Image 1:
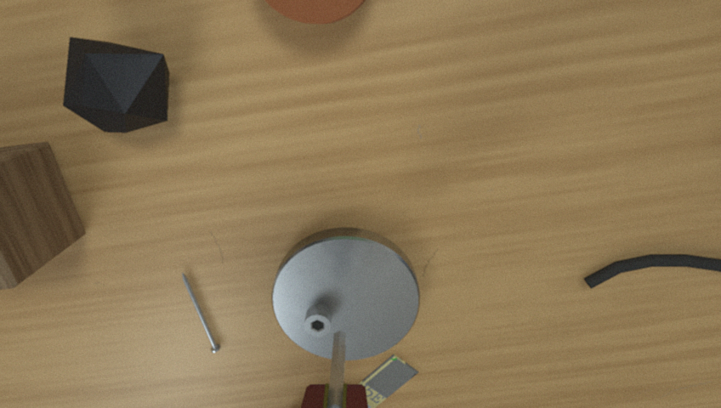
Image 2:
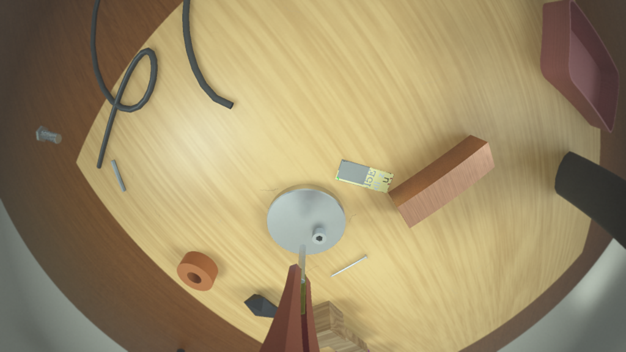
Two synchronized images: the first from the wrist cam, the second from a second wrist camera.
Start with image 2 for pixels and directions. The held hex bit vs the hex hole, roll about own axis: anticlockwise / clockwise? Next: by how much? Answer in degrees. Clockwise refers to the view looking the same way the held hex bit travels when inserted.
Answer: 0°

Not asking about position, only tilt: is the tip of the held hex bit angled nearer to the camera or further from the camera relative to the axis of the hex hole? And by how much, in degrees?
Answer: 0°

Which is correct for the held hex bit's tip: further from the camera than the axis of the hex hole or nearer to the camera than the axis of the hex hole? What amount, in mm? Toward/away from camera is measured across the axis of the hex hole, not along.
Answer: Nearer, 5 mm

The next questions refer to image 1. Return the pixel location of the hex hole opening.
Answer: (317, 326)

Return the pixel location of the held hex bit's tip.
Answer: (340, 335)

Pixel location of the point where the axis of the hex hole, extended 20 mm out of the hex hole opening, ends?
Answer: (312, 360)

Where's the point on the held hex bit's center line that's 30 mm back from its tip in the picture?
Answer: (335, 400)

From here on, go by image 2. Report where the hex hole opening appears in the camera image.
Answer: (319, 238)

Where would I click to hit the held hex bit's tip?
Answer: (302, 246)

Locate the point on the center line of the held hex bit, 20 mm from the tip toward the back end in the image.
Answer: (301, 265)

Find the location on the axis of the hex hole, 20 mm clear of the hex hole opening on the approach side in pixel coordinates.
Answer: (319, 255)

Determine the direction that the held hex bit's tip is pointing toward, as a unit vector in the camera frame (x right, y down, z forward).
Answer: [0.00, -0.38, 0.93]

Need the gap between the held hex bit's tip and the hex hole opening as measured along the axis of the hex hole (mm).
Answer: 16 mm

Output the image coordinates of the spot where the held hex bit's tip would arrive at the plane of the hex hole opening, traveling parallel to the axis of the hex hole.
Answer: (303, 233)

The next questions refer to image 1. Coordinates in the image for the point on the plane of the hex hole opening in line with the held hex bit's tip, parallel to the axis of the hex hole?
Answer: (341, 309)
